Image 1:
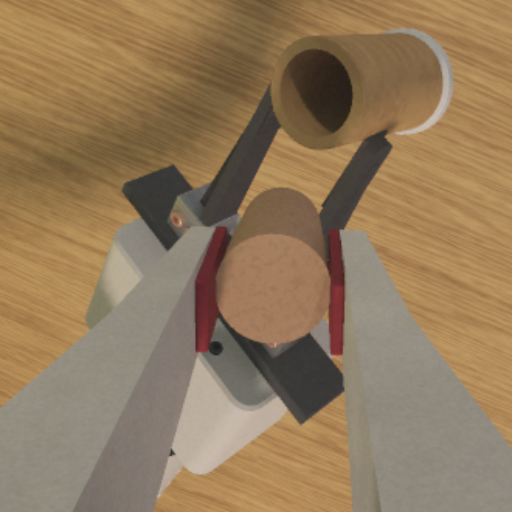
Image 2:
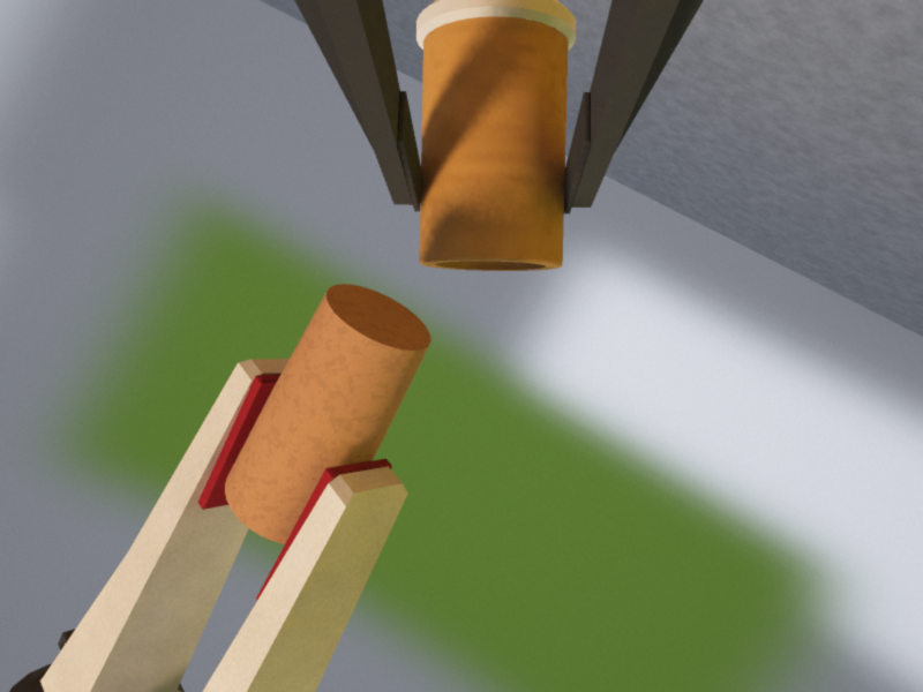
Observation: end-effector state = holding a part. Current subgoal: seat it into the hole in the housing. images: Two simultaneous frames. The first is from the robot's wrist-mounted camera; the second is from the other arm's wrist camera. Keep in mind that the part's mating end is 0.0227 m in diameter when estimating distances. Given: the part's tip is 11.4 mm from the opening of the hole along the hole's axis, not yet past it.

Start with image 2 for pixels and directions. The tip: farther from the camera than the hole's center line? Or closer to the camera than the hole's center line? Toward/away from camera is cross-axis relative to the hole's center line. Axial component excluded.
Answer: Closer

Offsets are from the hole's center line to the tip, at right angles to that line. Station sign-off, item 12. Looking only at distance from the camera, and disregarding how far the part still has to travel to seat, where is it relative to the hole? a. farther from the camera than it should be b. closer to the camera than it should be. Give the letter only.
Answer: b

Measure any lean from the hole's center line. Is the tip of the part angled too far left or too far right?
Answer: Too far right

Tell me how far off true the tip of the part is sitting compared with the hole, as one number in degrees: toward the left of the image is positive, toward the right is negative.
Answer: -26°

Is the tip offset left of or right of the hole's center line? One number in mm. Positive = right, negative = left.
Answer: -21

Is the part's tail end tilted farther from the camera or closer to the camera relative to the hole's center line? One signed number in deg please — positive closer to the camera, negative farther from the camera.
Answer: -24

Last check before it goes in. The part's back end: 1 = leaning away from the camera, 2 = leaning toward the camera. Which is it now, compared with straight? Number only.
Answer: 1
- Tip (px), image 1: [281, 224]
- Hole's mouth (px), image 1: [315, 93]
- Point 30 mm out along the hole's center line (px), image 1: [242, 103]
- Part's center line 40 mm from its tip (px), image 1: [274, 280]
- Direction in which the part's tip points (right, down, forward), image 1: [0.00, -0.21, 0.98]
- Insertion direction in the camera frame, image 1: [0.57, -0.14, 0.81]
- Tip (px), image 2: [379, 316]
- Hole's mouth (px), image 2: [490, 265]
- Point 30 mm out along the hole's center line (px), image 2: [487, 405]
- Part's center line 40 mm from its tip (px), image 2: [294, 480]
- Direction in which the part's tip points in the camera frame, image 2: [0.47, -0.80, -0.38]
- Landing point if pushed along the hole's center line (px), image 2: [380, 251]
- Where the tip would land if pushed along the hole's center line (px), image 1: [306, 215]
